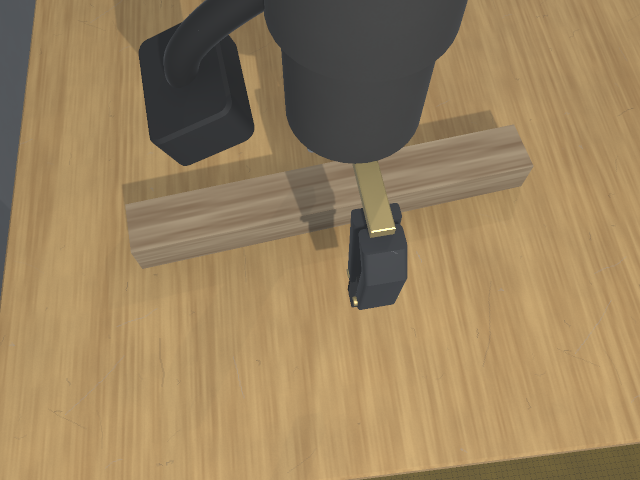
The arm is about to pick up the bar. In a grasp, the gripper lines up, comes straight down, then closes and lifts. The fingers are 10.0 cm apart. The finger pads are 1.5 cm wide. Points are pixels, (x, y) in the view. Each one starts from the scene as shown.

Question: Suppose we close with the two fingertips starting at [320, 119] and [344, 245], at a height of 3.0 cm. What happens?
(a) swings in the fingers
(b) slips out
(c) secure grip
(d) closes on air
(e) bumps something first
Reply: d

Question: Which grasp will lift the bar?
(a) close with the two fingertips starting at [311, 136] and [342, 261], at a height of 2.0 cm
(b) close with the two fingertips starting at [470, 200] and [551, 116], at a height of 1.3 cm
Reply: (a)

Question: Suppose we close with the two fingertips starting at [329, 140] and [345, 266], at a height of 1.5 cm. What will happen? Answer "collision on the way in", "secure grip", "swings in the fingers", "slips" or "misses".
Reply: secure grip

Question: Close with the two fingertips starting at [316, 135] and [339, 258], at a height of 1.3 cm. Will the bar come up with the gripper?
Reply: Yes

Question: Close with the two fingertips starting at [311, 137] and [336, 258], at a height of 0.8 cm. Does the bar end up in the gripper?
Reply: Yes.

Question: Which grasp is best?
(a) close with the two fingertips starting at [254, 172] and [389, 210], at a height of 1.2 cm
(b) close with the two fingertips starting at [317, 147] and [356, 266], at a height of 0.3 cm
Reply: (b)
